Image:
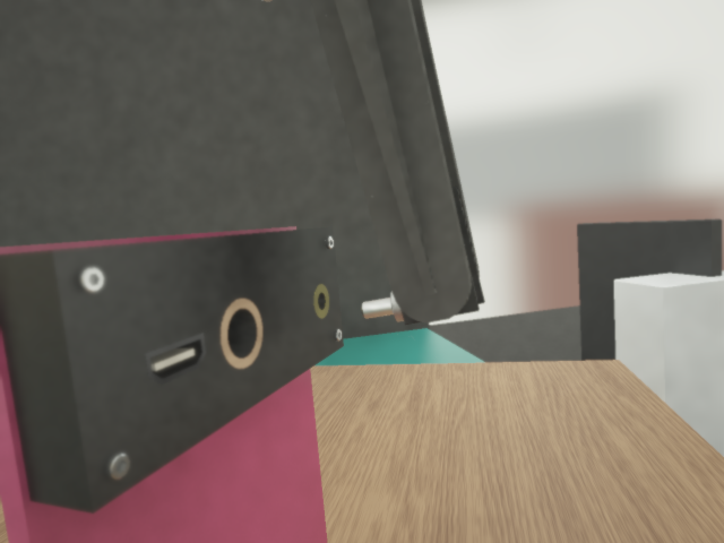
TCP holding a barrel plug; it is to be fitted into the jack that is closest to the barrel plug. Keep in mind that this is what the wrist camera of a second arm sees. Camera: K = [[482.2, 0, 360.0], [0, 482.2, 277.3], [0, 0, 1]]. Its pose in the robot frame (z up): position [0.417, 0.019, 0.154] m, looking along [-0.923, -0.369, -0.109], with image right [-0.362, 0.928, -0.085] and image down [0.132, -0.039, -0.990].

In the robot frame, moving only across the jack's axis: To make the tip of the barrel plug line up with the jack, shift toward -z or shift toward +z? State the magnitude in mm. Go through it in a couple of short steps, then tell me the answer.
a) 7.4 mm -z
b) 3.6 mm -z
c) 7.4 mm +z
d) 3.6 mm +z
Move toward the bottom of the picture ≈ -3.4 mm, along [0.18, 0.00, -0.98]
Move further from the camera ≈ -1.5 mm, along [-0.98, 0.00, -0.18]
z: -3.4 × -0.98 + -1.5 × -0.18 = 3.6 mm
Answer: d

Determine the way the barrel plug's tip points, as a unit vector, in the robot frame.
[0.14, -0.98, -0.12]

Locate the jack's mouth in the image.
[321, 301]

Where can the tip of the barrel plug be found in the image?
[362, 310]

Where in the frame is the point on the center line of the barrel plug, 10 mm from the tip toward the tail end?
[392, 305]

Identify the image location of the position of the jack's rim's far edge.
[325, 301]

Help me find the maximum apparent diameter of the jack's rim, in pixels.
17 px

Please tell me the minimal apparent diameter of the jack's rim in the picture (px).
8 px

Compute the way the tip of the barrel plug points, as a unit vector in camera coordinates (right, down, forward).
[-0.95, 0.17, 0.25]

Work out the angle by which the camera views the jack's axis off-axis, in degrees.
64°

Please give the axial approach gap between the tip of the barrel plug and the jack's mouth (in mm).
14.1 mm

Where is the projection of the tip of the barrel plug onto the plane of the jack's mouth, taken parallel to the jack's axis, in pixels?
[323, 311]
